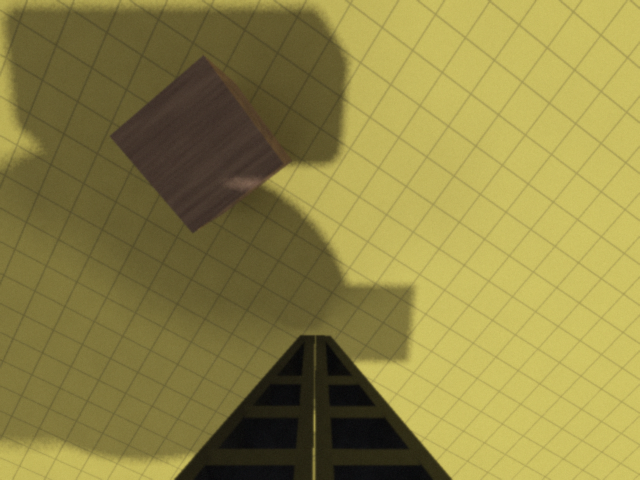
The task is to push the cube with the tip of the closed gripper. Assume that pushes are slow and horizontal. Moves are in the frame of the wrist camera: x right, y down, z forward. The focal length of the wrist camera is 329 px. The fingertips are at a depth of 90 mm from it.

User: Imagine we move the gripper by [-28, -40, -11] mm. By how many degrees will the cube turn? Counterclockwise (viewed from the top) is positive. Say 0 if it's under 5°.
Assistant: -31

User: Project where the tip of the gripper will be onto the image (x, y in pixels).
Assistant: [197, 213]

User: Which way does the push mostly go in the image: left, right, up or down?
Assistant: up

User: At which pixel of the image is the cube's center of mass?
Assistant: [215, 150]

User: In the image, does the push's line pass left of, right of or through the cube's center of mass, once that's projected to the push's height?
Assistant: Left of it
